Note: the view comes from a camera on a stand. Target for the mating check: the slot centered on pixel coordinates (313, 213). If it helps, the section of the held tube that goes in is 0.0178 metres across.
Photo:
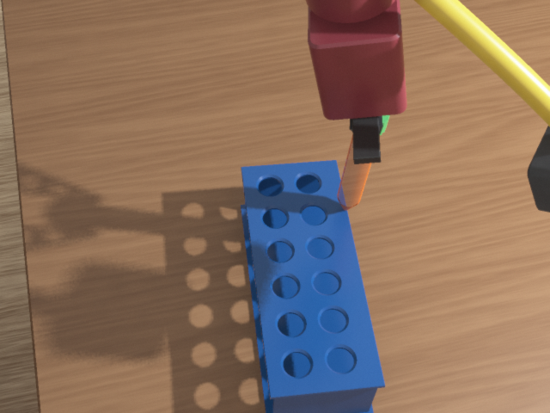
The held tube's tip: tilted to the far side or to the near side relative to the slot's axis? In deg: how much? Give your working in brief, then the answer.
If it were straight, the held tube would be seen about 36° from end-on
It's seen about 33° from end-on
Its top leans 36 - 33 = 3° to the near side, so its tip points to the far side
Answer: Far side, 3°
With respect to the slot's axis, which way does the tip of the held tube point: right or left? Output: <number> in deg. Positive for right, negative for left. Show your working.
Tip at [345, 208]
50 mm back along its center line: [356, 171]
If it were straight, that would be at [353, 167]
The difference has a component of 2.7 px right
At about 1.41 px/mm, that's 2.7 / 1.41 = 1.9 mm
Its top leans asin(1.9 / 50) = 2° that way, so its tip points left
Answer: -2
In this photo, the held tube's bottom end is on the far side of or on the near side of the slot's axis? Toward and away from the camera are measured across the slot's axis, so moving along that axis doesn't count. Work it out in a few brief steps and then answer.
Tip at [345, 208], slot at [313, 213]
Gap along the axis ≈ 0.3 mm
Pushed straight in, it lands at [345, 208]
Its miss has a component of 10.9 px to the far side
Scale that way ≈ 1.07 px/mm
Offset = 10.9 / 1.07 = 10.2 mm
Answer: Far side
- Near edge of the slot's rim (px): [311, 223]
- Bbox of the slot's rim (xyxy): [301, 203, 325, 223]
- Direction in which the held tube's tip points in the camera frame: [-0.07, 0.53, 0.85]
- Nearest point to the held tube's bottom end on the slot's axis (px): [313, 213]
